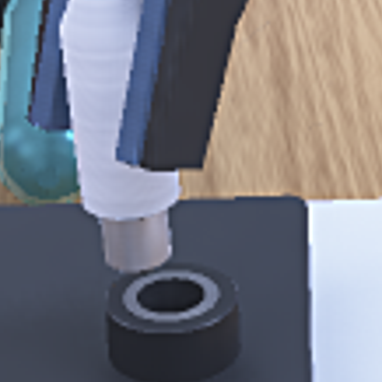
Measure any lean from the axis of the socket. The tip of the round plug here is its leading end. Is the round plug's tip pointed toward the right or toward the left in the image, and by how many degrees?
Toward the right, 2°

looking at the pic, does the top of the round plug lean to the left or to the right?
left

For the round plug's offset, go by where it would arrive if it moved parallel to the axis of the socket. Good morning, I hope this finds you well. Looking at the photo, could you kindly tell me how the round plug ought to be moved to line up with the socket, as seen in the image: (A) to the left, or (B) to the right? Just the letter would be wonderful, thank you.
B

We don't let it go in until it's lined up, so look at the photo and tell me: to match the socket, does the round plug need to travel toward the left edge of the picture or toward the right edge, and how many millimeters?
Toward the right edge, 5 mm

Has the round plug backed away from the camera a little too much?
Yes

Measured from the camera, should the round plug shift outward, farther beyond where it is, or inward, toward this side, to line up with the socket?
Inward

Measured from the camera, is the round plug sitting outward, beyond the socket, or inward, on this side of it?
Outward
